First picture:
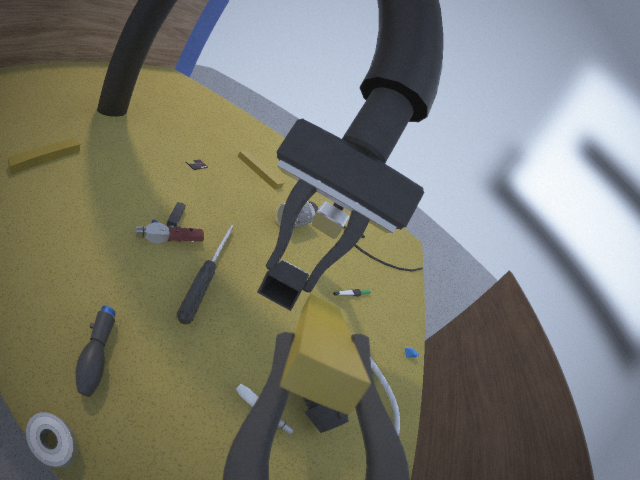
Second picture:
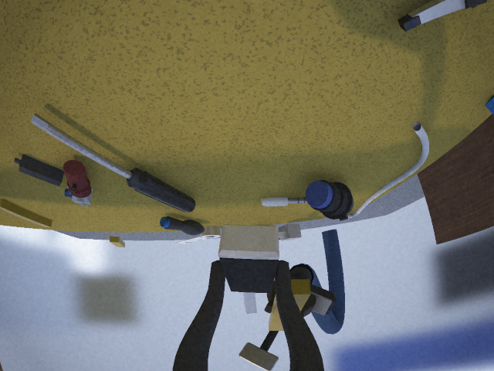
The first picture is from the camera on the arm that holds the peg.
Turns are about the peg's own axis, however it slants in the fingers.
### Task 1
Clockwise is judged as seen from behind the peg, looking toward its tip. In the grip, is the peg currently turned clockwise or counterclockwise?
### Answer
Clockwise

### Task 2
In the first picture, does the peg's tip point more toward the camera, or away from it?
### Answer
Away

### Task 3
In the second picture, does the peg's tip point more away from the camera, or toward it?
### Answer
Toward
